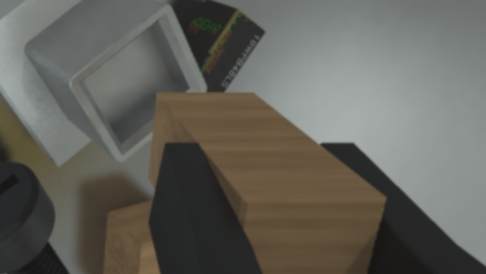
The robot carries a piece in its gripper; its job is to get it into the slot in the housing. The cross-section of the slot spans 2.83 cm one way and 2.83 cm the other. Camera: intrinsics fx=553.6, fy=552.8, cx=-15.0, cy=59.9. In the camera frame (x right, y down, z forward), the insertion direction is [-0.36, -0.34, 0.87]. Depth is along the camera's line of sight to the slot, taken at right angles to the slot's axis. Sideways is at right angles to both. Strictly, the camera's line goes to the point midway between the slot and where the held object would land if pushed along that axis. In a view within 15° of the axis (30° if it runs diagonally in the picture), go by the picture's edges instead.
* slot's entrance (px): (143, 87)
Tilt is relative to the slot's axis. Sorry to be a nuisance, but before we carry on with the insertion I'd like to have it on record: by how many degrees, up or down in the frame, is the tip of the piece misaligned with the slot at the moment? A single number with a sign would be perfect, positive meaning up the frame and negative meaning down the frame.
+9°
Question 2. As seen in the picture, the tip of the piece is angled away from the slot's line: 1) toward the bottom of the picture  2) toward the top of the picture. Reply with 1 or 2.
2
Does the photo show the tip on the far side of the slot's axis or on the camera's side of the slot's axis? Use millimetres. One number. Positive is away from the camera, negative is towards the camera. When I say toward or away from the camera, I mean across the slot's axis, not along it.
3.2
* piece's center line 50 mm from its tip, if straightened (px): (386, 258)
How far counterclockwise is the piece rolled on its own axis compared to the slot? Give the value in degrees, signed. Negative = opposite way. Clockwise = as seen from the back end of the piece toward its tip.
-33
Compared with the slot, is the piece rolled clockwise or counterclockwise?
clockwise
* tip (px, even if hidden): (198, 134)
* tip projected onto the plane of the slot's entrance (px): (144, 99)
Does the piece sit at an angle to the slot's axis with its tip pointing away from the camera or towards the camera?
away
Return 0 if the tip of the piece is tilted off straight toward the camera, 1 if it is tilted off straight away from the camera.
1
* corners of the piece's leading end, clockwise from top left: (158, 94), (248, 94), (236, 173), (150, 173)
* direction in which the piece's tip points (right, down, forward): [0.00, -0.31, 0.95]
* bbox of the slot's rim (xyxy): [86, 22, 194, 147]
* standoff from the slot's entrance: 23.3 mm
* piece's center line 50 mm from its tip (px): (301, 258)
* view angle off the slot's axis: 44°
